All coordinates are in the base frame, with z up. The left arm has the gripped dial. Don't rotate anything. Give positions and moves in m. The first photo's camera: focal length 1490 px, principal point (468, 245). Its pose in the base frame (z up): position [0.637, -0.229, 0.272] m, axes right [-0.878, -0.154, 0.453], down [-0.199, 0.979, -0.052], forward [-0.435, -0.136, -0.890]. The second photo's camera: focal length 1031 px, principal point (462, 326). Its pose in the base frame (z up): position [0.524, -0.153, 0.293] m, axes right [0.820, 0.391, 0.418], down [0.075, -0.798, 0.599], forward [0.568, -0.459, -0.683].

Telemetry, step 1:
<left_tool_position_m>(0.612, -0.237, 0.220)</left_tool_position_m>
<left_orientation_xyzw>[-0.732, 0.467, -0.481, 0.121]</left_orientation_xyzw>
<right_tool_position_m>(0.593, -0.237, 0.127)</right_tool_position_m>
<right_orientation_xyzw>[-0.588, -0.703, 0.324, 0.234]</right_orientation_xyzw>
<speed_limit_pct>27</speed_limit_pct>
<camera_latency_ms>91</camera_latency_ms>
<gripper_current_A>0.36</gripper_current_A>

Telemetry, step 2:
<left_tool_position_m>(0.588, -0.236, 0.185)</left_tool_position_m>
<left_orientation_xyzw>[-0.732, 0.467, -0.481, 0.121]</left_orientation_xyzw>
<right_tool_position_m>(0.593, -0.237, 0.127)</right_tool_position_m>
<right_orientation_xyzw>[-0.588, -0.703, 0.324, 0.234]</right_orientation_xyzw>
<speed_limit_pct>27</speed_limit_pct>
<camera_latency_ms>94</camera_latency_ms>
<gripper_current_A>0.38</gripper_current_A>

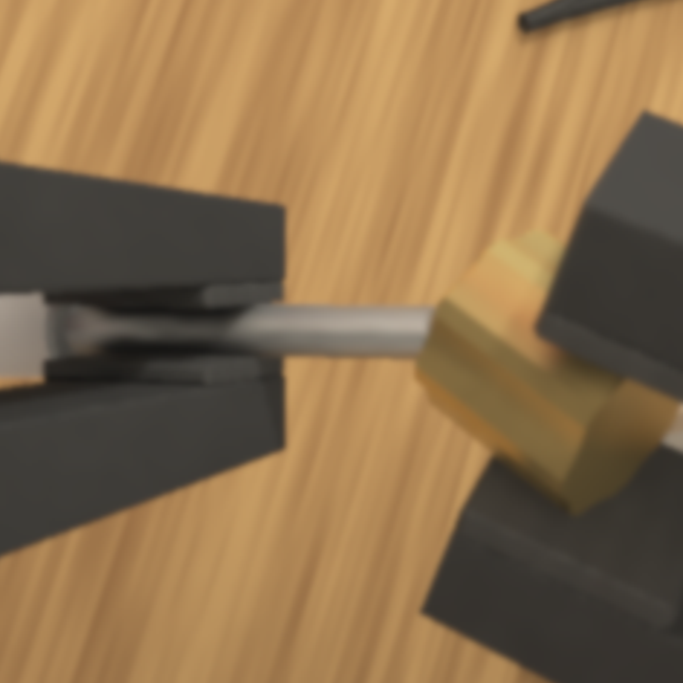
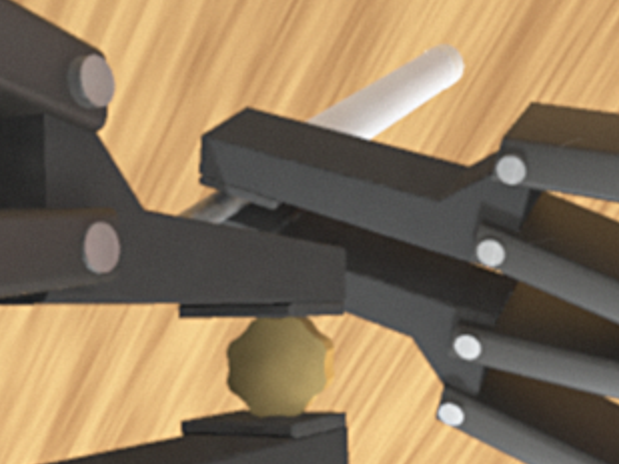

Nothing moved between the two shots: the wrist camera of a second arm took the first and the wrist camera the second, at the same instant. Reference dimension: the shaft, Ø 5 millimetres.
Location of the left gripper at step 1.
(0.612, -0.237, 0.220)

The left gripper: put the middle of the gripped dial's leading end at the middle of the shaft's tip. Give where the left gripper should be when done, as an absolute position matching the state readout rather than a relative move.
(0.576, -0.237, 0.153)

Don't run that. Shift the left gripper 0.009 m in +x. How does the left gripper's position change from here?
(0.009, 0.000, 0.000)
